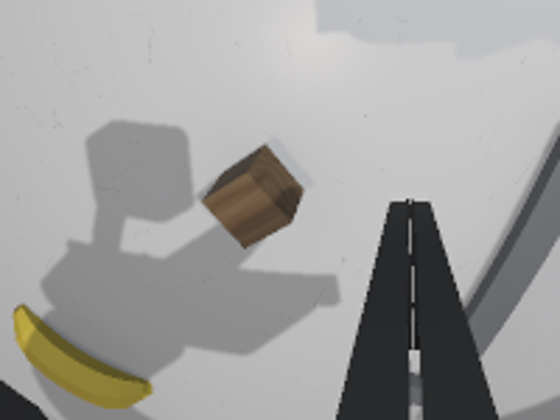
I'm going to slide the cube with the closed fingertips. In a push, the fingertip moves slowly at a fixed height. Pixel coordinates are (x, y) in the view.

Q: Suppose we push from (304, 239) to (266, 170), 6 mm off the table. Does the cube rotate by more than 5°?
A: Yes.
